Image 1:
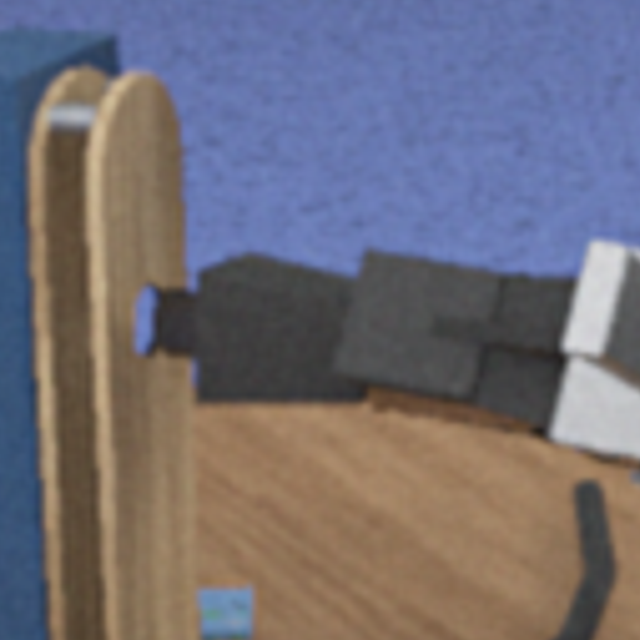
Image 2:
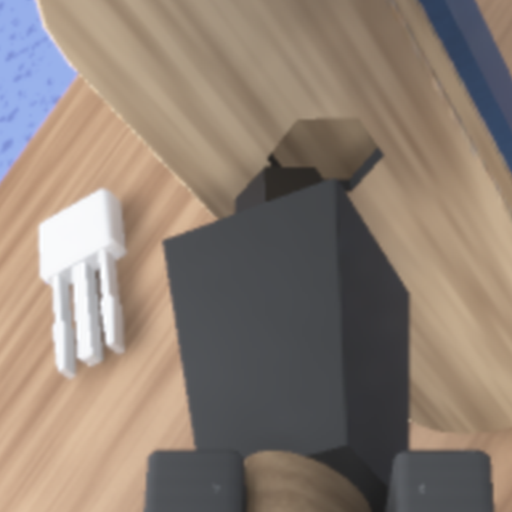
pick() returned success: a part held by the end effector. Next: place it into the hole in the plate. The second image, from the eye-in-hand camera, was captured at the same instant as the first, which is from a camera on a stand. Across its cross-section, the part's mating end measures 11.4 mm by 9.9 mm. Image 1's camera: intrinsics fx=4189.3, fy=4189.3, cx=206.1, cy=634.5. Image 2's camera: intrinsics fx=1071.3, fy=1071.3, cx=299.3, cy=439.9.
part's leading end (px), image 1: (164,321)
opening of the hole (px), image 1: (150,320)
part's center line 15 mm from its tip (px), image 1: (250,331)
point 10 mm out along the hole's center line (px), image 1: (207,325)
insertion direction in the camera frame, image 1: [-0.91, -0.11, 0.41]
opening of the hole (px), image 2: (325,157)
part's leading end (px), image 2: (286,196)
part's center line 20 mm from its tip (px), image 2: (298,348)
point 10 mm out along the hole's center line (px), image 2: (332,225)
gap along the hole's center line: 4.7 mm
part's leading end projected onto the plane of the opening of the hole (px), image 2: (283,165)
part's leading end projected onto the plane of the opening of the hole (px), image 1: (138,318)
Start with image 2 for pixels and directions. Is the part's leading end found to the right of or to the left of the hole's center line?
left
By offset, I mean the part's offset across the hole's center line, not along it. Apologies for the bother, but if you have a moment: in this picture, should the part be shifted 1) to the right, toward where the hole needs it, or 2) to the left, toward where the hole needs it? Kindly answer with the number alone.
1
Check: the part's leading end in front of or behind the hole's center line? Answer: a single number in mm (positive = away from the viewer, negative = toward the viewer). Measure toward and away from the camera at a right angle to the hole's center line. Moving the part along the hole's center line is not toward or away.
0.6
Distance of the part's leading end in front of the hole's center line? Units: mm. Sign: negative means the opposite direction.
-0.6
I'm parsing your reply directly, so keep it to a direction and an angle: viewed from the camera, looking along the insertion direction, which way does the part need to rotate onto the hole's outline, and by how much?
counterclockwise 4°
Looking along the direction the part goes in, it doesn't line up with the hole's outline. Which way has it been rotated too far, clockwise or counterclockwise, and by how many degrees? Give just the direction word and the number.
clockwise 4
